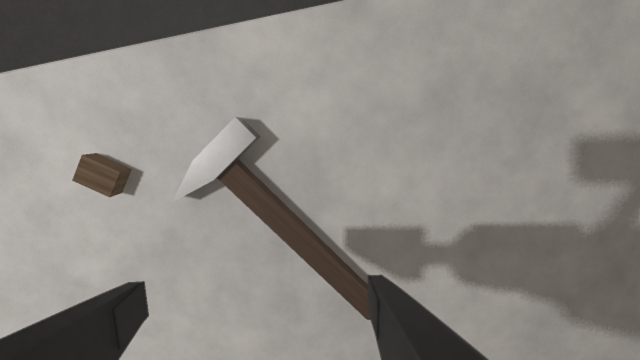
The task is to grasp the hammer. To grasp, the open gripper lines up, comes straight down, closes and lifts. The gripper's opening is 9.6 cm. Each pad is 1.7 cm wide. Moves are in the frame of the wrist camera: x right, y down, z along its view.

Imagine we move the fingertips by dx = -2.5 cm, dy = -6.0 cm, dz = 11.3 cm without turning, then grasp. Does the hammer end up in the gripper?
No.
